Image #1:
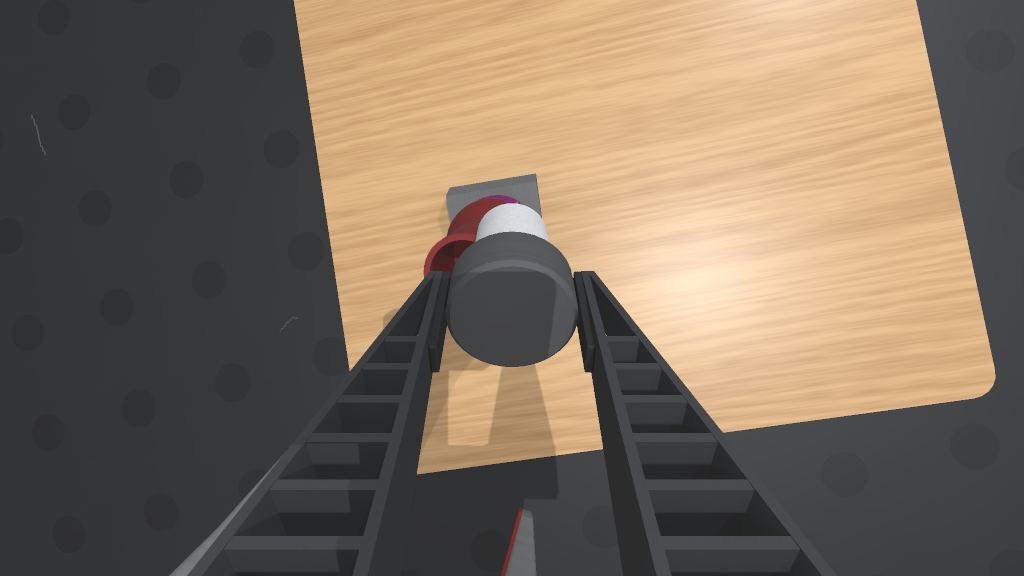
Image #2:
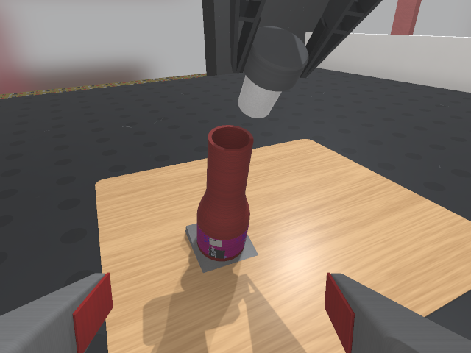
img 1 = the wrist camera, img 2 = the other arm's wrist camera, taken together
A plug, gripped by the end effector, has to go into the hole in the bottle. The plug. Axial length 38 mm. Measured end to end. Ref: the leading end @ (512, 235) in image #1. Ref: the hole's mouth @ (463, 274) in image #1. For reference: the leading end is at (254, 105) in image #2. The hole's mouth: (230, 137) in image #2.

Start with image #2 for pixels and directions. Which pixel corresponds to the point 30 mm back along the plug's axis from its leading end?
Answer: (273, 61)
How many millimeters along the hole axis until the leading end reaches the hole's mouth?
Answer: 11.3 mm
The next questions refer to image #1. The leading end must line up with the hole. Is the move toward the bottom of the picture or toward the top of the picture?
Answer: down
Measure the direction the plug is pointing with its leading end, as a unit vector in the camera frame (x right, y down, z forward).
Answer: [0.00, -0.55, 0.84]
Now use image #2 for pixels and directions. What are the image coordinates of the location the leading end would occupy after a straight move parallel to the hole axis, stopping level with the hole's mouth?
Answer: (251, 122)
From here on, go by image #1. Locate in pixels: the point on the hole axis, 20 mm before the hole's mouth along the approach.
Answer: (450, 289)
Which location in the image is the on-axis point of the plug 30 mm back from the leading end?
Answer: (512, 298)
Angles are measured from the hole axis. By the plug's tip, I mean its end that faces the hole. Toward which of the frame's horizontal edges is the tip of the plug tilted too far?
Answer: Toward the top edge
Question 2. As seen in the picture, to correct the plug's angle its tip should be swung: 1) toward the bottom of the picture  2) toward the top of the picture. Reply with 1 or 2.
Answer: 1
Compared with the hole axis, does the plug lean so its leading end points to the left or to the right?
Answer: left
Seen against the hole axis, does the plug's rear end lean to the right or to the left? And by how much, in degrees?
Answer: right, 5°
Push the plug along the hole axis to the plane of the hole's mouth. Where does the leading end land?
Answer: (515, 230)
